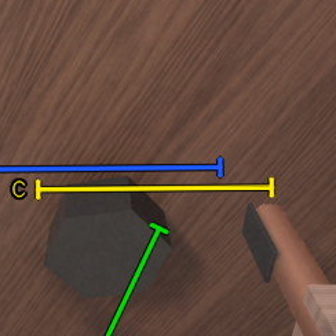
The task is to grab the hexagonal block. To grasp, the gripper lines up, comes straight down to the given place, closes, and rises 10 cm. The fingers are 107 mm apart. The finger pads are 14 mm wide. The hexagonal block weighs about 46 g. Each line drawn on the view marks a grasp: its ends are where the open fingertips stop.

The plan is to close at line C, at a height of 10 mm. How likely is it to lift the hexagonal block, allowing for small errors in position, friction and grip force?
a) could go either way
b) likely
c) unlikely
c
